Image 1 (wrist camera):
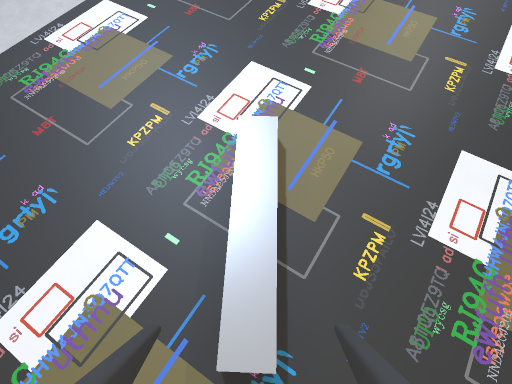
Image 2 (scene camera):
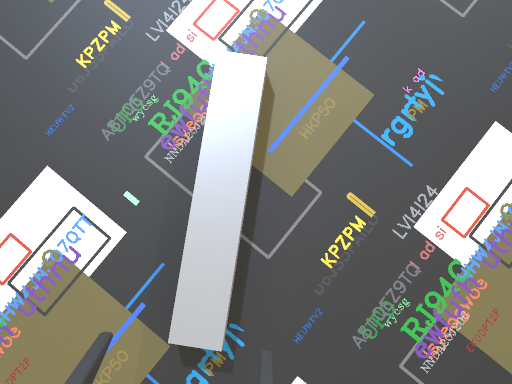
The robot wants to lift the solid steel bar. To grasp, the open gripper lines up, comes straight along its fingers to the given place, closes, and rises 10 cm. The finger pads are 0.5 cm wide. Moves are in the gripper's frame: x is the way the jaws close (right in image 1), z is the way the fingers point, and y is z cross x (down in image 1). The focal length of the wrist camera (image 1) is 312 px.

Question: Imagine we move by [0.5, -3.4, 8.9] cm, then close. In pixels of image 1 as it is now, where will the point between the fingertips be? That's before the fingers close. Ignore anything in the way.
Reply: [258, 225]

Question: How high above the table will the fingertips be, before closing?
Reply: 2.9 cm

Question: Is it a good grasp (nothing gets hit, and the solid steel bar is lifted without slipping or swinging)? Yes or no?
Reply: No
